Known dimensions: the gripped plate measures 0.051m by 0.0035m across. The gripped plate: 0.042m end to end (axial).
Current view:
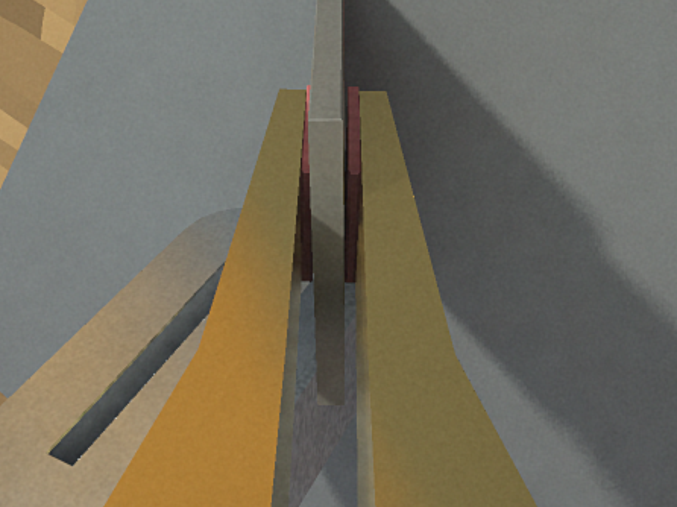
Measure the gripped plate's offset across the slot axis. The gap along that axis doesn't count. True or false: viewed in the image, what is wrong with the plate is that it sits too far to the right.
True

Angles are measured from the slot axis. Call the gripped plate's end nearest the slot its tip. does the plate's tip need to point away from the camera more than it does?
yes

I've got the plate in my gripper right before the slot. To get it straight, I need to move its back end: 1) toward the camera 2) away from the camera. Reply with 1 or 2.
1

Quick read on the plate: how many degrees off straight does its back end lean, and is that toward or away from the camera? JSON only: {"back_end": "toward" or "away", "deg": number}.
{"back_end": "away", "deg": 2.2}

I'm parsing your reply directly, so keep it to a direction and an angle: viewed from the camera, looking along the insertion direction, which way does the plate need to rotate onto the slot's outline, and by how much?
clockwise 26.0°

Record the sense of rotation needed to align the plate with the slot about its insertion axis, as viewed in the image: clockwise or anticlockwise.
clockwise

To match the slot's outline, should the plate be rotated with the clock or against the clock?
with

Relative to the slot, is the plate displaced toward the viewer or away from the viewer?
Away from the viewer

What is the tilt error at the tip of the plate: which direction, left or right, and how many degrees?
Right, 1.7°
